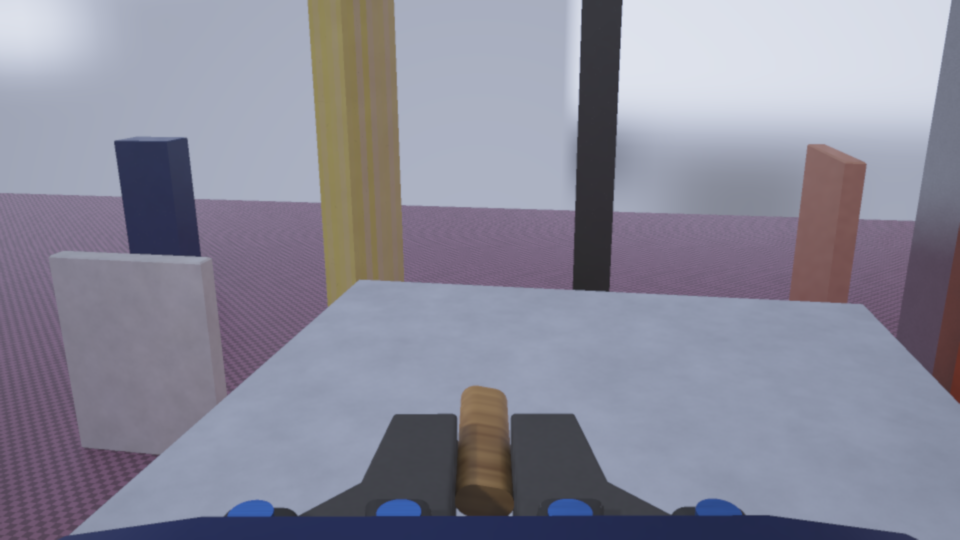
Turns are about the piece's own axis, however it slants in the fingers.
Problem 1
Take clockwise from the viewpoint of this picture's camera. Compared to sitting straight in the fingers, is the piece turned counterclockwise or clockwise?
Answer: clockwise
